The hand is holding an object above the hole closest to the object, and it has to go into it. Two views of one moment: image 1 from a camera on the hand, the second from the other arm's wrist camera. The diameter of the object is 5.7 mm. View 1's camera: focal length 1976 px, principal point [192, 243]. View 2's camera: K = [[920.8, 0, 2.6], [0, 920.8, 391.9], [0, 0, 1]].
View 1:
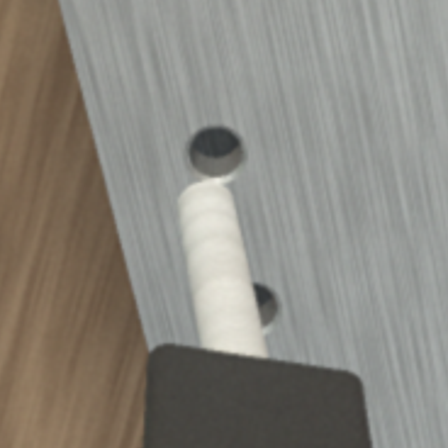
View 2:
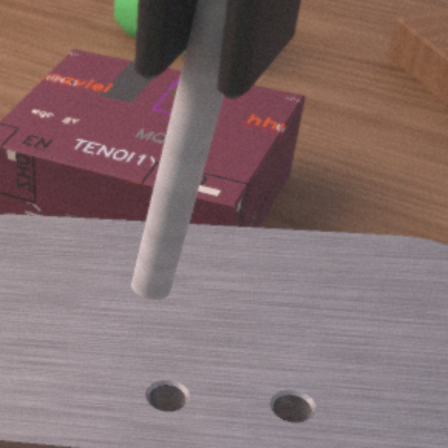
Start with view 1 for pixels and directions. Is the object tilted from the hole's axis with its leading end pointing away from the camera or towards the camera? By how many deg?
6.7° towards

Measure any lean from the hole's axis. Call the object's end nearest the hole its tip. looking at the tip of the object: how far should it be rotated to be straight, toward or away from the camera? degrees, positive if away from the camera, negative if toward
+6.7°

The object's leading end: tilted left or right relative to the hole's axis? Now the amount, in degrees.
5.5° left

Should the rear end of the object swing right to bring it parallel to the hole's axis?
no

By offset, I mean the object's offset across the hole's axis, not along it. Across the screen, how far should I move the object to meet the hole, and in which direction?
1.1 mm to the right

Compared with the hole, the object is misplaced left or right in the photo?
Left

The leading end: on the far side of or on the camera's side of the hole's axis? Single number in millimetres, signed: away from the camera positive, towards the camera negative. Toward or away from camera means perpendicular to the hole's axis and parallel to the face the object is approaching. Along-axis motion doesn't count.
-3.9
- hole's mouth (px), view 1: [215, 155]
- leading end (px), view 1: [205, 206]
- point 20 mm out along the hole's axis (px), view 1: [217, 232]
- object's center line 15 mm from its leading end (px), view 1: [221, 289]
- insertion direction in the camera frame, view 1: [0.00, -0.43, 0.90]
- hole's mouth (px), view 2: [167, 395]
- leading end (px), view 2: [151, 287]
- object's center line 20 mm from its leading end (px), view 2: [182, 163]
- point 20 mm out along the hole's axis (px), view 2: [178, 300]
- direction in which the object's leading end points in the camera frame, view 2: [-0.09, 0.72, 0.69]
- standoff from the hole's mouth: 22.5 mm
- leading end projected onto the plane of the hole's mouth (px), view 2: [142, 395]
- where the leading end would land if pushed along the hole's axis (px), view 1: [205, 121]
